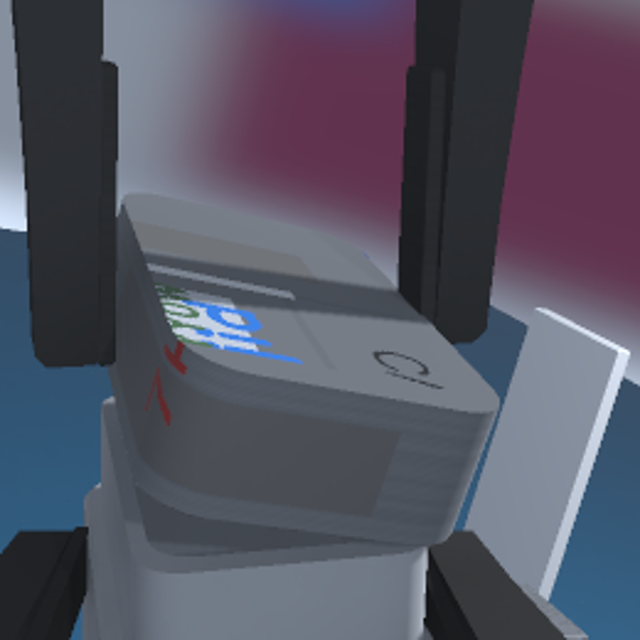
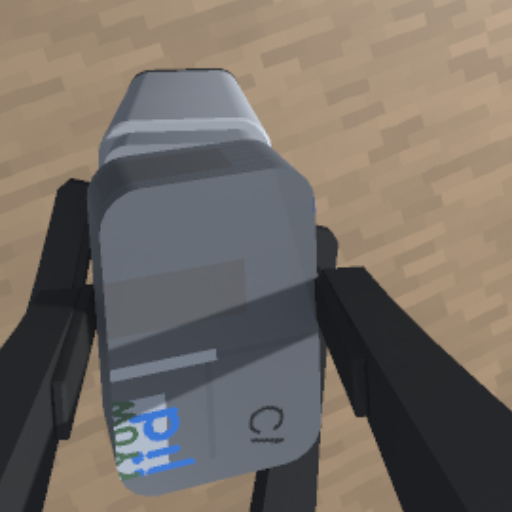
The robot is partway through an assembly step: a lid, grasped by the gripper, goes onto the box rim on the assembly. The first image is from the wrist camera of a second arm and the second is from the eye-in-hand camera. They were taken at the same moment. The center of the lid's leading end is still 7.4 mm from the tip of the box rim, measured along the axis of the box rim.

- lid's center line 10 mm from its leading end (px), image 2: x=208, y=317
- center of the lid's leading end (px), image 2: x=192, y=287

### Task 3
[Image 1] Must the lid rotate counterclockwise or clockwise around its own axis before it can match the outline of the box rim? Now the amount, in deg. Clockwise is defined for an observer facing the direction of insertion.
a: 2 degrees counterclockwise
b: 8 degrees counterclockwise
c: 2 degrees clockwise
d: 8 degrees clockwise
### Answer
c
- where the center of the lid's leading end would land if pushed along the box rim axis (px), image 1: x=248, y=460
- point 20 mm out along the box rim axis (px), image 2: x=189, y=316
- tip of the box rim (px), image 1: x=242, y=459

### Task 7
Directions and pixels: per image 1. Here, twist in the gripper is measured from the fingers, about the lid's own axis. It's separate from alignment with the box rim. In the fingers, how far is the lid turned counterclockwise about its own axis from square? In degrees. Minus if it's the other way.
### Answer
-1

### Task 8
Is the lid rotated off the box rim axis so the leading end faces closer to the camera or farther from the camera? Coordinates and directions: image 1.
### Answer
farther

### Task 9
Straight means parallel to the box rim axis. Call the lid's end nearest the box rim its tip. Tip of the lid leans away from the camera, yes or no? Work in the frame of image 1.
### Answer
Yes

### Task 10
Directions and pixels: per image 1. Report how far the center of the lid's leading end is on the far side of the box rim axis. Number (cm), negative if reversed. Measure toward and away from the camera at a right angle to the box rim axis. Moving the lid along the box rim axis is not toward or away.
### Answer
0.00
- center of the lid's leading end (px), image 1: x=249, y=399
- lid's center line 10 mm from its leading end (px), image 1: x=275, y=322

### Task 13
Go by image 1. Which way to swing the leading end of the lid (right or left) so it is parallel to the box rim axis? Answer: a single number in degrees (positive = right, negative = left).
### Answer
15
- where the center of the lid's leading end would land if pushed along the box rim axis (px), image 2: x=191, y=272
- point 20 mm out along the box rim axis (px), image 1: x=247, y=294
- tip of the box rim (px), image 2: x=188, y=271

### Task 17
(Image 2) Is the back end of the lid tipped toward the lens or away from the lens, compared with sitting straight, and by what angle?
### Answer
Away from the lens, 8°
